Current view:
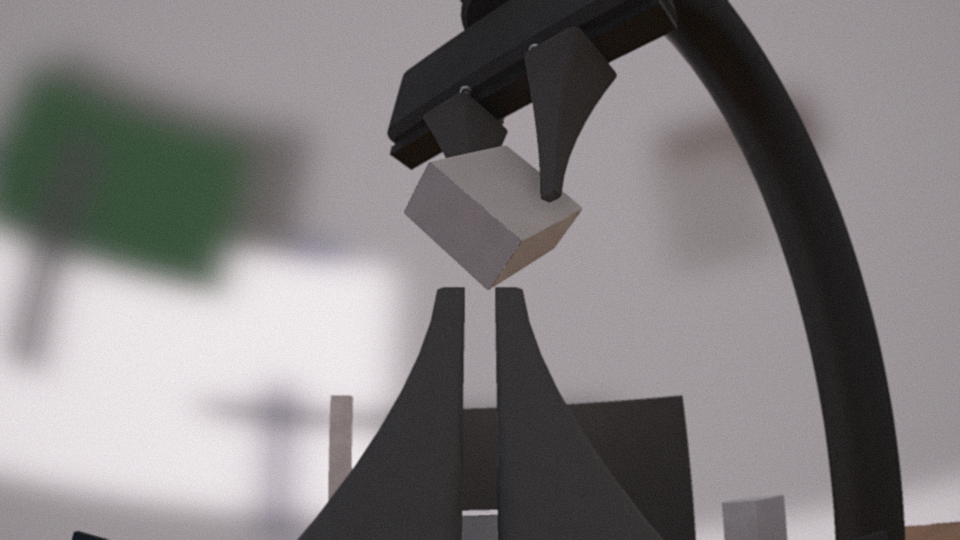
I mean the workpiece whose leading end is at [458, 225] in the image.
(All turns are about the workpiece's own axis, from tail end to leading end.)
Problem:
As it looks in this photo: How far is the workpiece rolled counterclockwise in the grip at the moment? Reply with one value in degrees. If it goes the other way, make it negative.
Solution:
30
